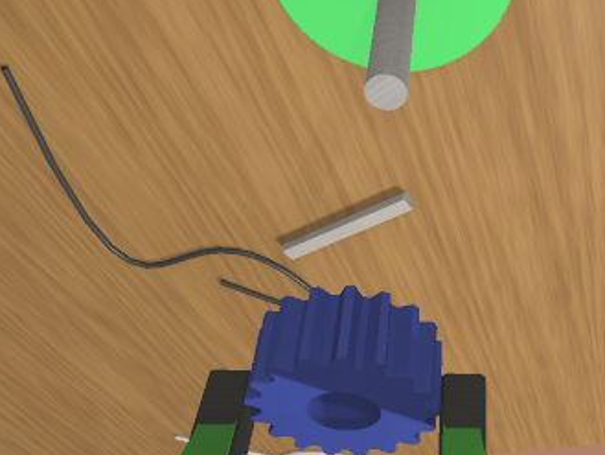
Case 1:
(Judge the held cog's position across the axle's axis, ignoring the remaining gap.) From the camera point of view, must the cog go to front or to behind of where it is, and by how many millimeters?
To front, 1 mm
